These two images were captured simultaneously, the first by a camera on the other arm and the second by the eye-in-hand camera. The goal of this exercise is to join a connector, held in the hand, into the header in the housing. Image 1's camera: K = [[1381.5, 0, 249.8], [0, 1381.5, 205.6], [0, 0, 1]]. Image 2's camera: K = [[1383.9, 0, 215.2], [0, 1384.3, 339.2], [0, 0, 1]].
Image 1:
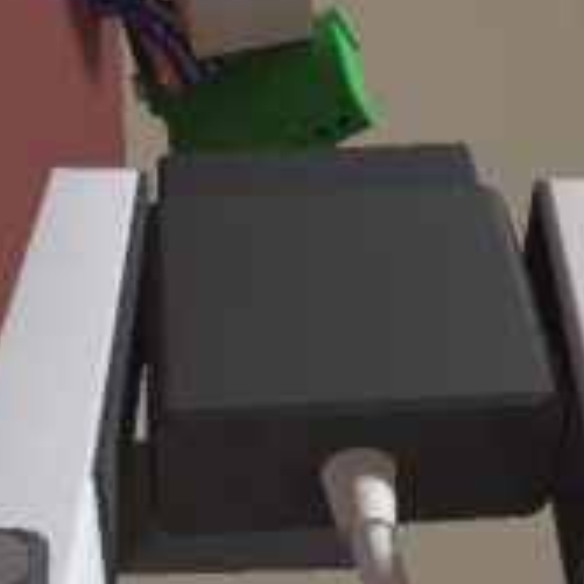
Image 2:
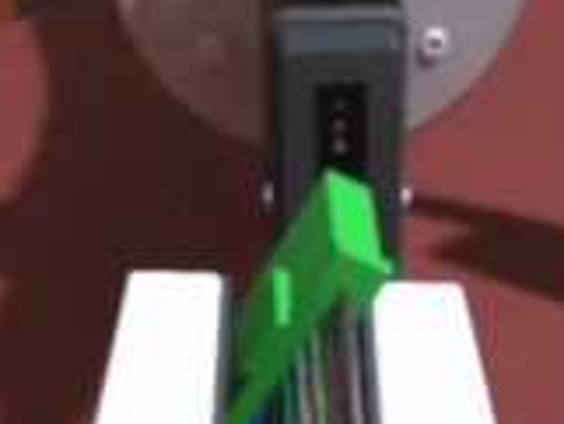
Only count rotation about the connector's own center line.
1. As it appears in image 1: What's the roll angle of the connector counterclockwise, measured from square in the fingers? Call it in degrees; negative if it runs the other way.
+26
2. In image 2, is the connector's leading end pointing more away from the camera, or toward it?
away
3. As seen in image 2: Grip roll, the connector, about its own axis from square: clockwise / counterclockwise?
clockwise
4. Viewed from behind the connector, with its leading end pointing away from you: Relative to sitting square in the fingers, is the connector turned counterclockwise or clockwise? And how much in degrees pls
26 deg clockwise
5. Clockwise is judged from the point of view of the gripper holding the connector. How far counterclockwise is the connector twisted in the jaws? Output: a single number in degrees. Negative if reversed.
-26
